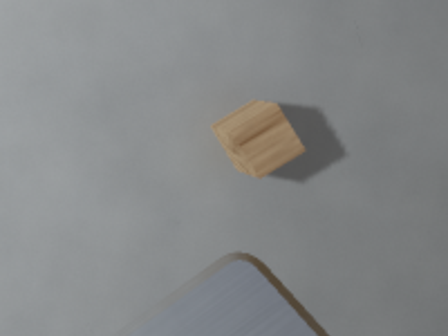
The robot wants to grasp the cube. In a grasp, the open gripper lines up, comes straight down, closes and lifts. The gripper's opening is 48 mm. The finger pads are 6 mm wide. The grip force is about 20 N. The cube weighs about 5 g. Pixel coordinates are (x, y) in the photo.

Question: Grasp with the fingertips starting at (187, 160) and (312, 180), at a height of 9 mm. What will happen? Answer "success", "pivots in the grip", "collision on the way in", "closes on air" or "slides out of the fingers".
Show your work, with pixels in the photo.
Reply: Way in: clear.
The fingers overlap it by 11 mm from their tips.
They meet a corner or a slope.
That's too steep for friction to hold.
Answer: slides out of the fingers
